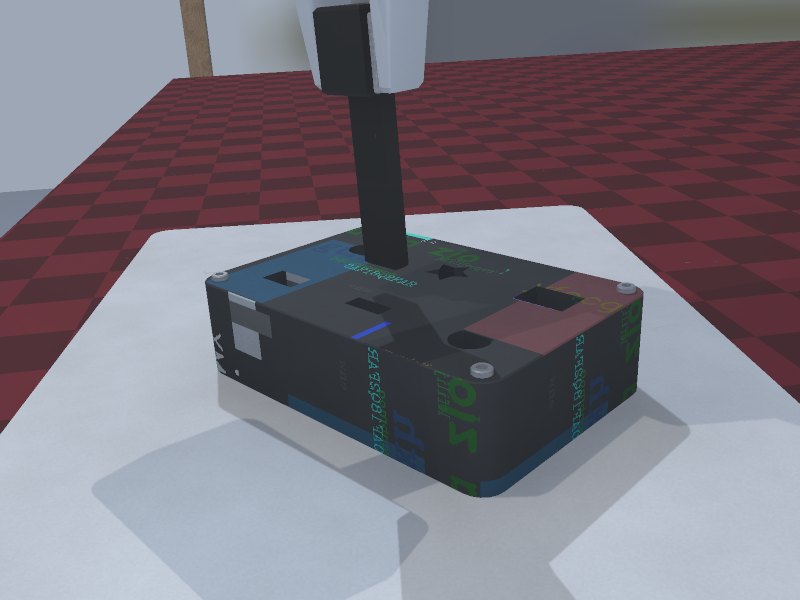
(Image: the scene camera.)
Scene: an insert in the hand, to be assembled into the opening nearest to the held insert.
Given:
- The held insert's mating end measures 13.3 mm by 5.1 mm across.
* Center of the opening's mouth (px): (368, 305)
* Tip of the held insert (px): (386, 264)
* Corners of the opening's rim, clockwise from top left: (344, 303), (358, 297), (392, 308), (378, 314)
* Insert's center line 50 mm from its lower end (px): (370, 89)
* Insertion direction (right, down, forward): [0.04, 0.93, 0.37]
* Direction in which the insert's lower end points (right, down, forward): [0.08, 0.93, 0.37]
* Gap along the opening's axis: 8.5 mm
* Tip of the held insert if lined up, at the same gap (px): (366, 277)
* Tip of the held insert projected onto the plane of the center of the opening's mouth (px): (388, 291)
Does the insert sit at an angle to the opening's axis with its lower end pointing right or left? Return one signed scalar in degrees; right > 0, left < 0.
2
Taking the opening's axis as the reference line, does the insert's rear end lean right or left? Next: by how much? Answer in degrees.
Left, 2 deg
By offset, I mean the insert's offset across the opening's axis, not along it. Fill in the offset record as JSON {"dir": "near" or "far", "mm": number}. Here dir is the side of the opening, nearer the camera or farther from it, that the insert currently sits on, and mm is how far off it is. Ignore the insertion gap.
{"dir": "far", "mm": 10.1}
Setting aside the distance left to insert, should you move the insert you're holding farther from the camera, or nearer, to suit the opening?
Nearer
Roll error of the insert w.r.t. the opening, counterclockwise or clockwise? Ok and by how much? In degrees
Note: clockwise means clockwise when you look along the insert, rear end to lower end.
Clockwise, 3 deg
